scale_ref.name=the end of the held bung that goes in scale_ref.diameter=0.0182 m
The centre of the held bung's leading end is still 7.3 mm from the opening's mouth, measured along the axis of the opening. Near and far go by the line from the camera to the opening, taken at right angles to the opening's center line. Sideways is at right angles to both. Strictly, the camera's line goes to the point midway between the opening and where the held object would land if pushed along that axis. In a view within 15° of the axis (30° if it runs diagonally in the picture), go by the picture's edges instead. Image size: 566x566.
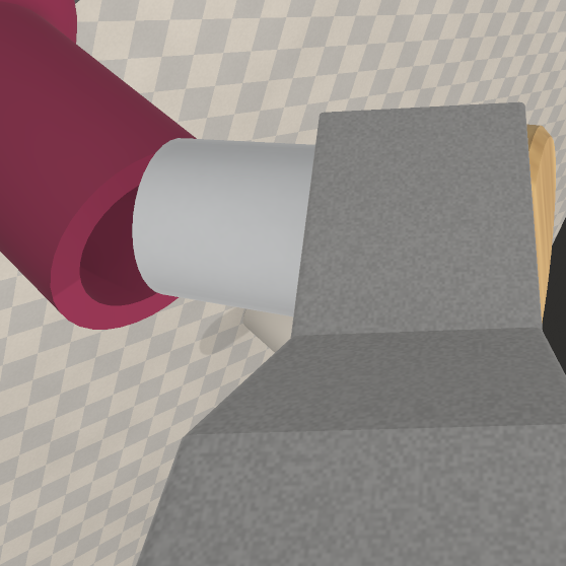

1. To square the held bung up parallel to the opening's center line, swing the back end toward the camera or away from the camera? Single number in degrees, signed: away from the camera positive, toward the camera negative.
-2
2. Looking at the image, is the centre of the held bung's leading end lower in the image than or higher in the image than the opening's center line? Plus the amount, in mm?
Higher, 3.9 mm
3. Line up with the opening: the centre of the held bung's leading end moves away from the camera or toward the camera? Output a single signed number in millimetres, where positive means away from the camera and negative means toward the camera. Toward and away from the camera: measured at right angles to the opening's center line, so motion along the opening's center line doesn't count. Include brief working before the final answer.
Tip at [176, 216], opening at [151, 240]
Gap along the axis ≈ 7.3 mm
Pushed straight in, it lands at [136, 181]
Its miss has a component of 52.1 px toward the camera
Scale that way ≈ 5.63 px/mm
Offset = 52.1 / 5.63 = 9.3 mm
Answer: +9.3
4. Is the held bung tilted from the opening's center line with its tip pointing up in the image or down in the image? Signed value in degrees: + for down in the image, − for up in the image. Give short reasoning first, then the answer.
Tip at [176, 216]
30 mm back along its center line: [448, 246]
If it were straight, that would be at [375, 386]
The difference has a component of 156.8 px up in the image
At about 10.37 px/mm, that's 156.8 / 10.37 = 15.1 mm
Its back end leans asin(15.1 / 30) = 30° that way, so its tip points down in the image
Answer: +30
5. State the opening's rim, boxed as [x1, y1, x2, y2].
[79, 173, 215, 305]
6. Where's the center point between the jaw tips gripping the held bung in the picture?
[439, 229]
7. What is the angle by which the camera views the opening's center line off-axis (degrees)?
52°
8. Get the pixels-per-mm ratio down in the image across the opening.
8.7
